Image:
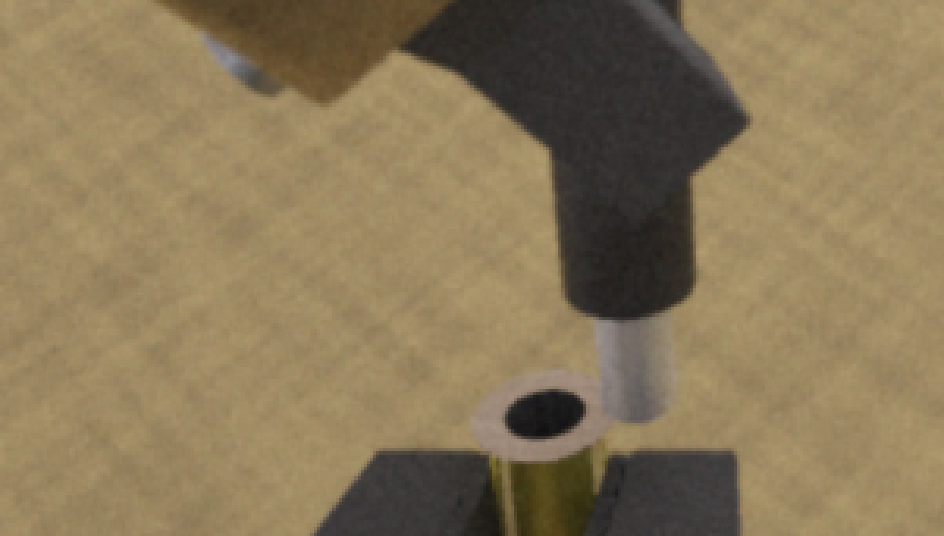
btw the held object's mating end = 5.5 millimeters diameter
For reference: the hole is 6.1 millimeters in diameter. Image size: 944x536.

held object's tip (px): [639, 409]
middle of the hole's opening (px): [545, 414]
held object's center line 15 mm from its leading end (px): [626, 234]
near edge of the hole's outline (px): [546, 439]
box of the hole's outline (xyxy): [503, 389, 586, 440]
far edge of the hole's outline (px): [544, 389]
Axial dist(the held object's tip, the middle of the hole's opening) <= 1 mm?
yes
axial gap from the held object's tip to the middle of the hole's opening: 0.1 mm
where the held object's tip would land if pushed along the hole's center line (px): [640, 410]
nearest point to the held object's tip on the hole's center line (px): [545, 412]
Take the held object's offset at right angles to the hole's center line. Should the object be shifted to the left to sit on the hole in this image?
Yes
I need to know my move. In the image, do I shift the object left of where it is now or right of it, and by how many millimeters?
Left of it, 6.9 mm
